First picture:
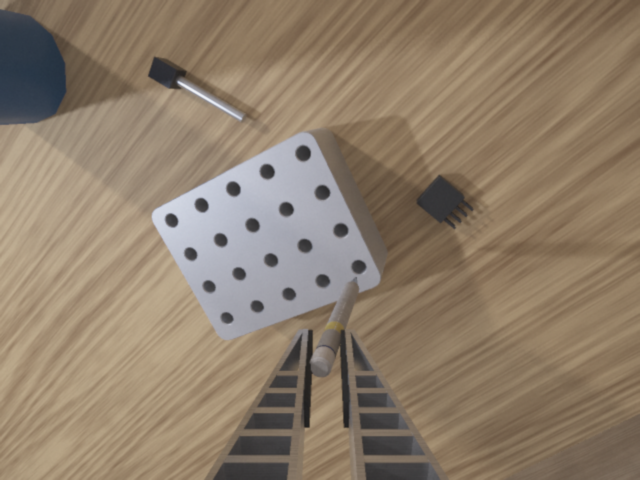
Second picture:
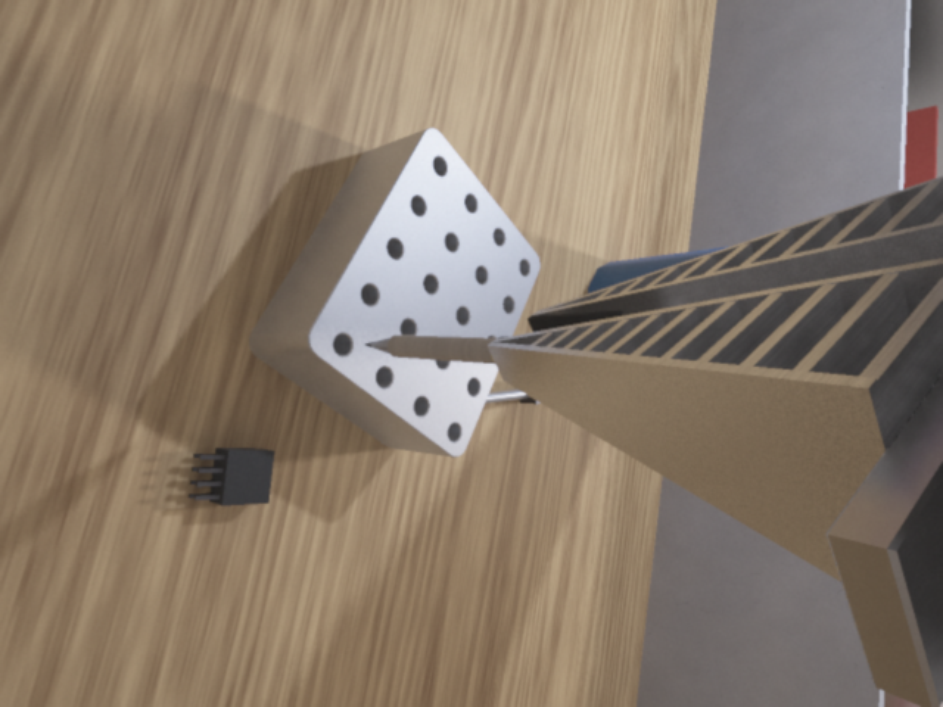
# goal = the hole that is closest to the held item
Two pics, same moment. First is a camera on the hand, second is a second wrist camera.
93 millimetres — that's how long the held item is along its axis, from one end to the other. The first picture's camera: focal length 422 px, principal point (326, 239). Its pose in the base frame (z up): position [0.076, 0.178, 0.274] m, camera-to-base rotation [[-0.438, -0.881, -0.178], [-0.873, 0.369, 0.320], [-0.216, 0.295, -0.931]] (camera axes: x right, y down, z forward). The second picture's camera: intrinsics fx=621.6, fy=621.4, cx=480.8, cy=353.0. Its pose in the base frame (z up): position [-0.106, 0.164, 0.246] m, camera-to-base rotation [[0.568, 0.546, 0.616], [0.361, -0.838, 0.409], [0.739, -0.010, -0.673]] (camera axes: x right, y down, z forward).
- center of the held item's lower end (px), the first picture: (356, 277)
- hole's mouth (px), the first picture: (358, 267)
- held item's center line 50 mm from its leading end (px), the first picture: (340, 315)
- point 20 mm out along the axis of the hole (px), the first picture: (353, 280)
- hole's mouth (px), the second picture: (343, 344)
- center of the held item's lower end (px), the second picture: (365, 344)
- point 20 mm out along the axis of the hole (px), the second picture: (375, 343)
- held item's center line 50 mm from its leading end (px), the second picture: (464, 349)
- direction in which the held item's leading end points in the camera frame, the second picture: [-0.75, -0.04, 0.66]
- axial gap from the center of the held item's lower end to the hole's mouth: 15.0 mm
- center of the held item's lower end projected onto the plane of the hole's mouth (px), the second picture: (341, 345)
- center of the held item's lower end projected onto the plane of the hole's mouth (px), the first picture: (360, 267)

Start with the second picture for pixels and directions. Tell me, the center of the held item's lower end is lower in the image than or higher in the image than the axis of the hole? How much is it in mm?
lower, 0.2 mm

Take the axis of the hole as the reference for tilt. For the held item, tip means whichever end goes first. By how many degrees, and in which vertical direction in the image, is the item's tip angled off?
3° up

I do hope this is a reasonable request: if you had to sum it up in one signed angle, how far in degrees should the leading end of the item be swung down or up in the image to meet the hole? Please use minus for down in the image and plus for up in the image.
-3°

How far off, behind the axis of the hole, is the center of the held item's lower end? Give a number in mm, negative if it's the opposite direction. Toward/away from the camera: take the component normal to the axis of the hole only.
-0.7
